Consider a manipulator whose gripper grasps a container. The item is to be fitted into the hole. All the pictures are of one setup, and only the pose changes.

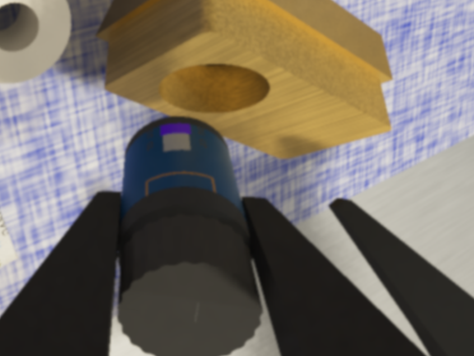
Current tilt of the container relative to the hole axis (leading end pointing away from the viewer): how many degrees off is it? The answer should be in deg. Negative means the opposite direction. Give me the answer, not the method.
33.5
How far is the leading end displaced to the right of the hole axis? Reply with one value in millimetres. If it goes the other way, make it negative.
-11.2
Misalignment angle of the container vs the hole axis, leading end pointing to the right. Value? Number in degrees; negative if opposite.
-4.4
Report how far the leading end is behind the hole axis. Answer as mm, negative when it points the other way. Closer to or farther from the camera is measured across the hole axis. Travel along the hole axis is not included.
-1.5
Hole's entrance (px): (213, 90)
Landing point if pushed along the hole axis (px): (176, 88)
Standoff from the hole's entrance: 21.4 mm

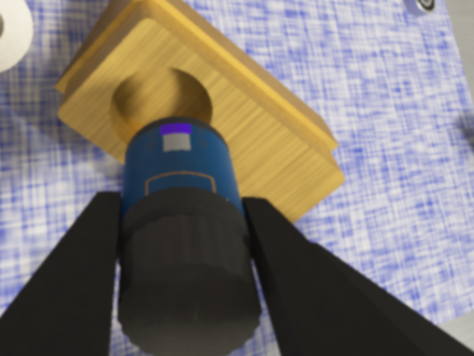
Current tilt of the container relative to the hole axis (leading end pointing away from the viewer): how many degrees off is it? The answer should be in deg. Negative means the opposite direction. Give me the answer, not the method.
-1.0
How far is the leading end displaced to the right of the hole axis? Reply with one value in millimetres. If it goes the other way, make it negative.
4.0
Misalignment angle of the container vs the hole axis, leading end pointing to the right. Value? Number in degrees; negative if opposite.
0.4
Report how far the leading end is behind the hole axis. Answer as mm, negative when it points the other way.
0.5
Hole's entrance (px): (160, 113)
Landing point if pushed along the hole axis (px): (173, 113)
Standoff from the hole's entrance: 23.0 mm
